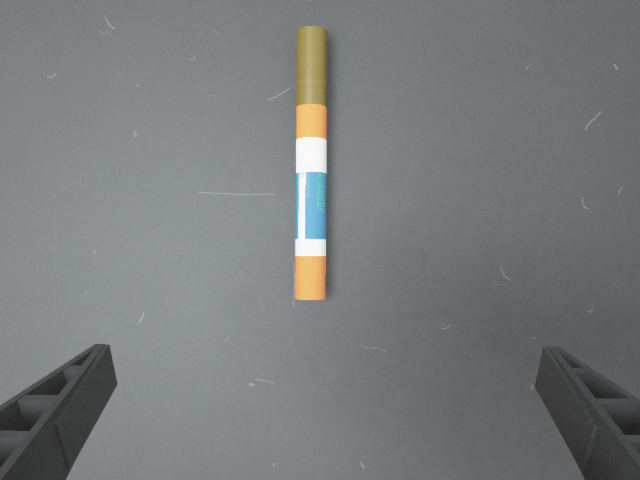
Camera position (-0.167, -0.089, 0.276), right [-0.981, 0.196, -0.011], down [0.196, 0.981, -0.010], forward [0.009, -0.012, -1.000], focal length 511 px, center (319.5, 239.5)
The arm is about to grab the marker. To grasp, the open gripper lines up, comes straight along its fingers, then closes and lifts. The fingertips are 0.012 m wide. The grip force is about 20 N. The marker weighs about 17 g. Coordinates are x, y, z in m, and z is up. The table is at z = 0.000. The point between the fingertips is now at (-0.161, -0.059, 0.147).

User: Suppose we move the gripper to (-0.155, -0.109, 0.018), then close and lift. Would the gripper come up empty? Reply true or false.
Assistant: true

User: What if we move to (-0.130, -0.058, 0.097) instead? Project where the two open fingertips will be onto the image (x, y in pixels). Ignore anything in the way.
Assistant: (86, 352) and (391, 354)
